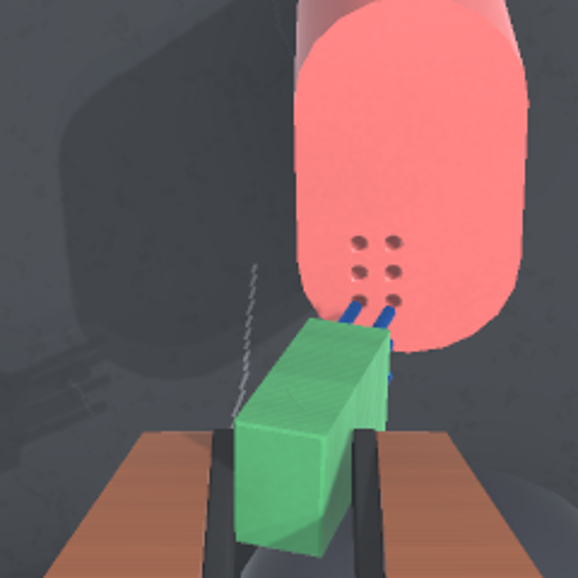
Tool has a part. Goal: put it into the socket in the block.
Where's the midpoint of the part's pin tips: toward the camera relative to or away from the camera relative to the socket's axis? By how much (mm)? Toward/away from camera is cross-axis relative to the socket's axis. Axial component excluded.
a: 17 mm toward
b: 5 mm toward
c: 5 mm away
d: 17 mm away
c

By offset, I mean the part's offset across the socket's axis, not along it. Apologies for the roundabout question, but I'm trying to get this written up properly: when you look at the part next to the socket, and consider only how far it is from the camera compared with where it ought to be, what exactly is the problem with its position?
It's too far from the camera

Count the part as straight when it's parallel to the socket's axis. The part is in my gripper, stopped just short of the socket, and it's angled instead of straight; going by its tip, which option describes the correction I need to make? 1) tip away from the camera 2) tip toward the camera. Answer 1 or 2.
2

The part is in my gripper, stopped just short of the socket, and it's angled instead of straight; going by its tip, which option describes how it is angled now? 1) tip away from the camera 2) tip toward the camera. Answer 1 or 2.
1

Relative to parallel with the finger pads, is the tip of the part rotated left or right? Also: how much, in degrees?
Right, 16 degrees

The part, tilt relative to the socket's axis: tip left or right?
Right

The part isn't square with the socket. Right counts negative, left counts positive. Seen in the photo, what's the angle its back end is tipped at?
15°

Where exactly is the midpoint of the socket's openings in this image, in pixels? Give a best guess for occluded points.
(375, 273)

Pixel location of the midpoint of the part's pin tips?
(370, 341)

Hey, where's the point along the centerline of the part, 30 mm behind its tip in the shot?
(283, 480)

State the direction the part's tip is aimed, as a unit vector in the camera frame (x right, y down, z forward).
[0.28, -0.29, 0.91]

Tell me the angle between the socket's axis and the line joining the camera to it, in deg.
31 degrees

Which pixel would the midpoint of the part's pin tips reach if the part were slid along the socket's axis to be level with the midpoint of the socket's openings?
(369, 316)

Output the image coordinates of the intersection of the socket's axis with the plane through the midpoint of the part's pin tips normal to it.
(377, 297)
